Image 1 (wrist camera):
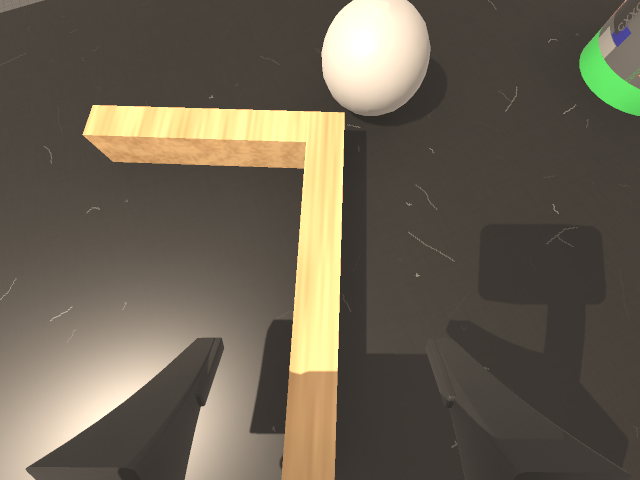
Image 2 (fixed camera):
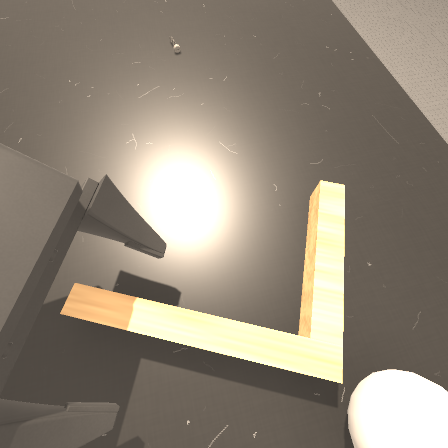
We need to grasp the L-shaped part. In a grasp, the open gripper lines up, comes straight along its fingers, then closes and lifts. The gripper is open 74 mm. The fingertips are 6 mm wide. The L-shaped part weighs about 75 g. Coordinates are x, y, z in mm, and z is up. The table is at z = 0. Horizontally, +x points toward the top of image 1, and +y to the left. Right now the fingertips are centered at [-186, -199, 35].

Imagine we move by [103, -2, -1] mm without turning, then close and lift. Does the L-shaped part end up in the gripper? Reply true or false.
false

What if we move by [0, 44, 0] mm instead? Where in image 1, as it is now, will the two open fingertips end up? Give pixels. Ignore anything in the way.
[105, 342] and [306, 343]

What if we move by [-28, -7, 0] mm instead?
[236, 430] and [457, 432]
